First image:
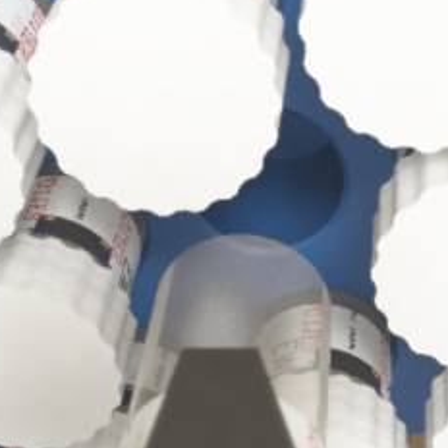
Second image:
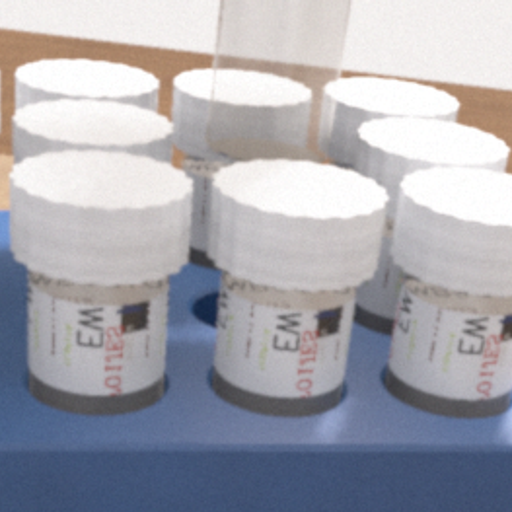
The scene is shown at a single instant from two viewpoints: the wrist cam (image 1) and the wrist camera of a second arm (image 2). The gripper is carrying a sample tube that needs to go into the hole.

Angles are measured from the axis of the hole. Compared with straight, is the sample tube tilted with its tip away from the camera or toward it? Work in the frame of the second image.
It's tilted with its tip toward the camera.
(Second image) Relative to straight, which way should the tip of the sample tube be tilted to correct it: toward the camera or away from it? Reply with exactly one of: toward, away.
away
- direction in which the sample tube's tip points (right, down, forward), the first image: [0.09, -0.66, 0.75]
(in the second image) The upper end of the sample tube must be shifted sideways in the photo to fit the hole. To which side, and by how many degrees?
Left, 2°
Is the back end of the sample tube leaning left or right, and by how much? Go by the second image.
Right, 2°
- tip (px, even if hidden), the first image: (243, 308)
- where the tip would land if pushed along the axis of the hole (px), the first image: (264, 183)
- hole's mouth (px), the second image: (250, 309)
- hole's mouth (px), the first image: (264, 184)
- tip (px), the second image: (266, 152)
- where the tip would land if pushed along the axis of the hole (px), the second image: (250, 309)
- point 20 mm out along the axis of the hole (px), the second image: (259, 221)
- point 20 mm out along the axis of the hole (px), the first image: (253, 251)
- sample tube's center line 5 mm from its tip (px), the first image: (241, 328)
